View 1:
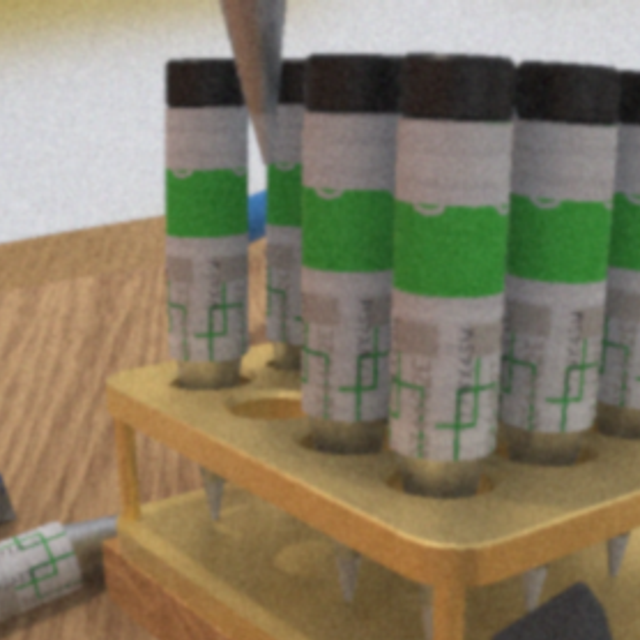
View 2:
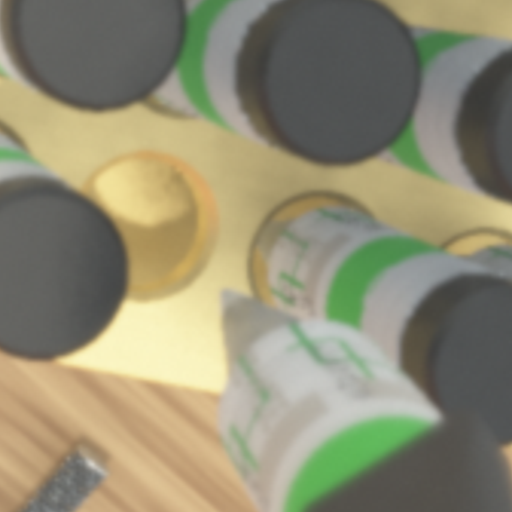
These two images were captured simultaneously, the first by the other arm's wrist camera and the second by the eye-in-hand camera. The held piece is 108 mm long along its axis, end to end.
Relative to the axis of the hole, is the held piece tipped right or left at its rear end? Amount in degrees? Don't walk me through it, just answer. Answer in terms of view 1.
left, 5.8°
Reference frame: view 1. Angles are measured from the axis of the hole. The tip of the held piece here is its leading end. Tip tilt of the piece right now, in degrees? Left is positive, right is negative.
-5.8°
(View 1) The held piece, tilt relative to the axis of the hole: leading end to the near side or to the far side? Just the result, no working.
far side
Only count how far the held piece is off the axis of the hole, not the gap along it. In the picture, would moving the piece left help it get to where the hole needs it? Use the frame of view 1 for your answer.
No
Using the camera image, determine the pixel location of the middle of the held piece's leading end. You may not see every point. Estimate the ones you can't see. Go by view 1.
(267,164)
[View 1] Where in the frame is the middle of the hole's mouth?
(273,404)
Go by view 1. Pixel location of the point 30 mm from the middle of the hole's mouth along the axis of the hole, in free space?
(272,264)
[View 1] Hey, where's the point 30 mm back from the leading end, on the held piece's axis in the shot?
(254,17)
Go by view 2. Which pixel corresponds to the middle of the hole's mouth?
(145,227)
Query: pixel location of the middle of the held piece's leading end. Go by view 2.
(226,295)
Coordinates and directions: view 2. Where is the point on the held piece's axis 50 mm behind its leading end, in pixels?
(330,440)
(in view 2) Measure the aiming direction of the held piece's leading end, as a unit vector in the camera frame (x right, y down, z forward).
[-0.21, -0.31, 0.93]
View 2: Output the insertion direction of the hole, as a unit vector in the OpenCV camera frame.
[-0.25, -0.21, 0.95]
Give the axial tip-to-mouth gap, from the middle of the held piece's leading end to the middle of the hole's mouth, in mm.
50.8 mm
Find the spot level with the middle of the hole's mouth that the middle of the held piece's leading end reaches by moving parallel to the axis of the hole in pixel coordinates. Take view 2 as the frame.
(139,232)
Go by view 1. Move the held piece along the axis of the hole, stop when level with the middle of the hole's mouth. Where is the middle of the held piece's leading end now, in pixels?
(268,404)
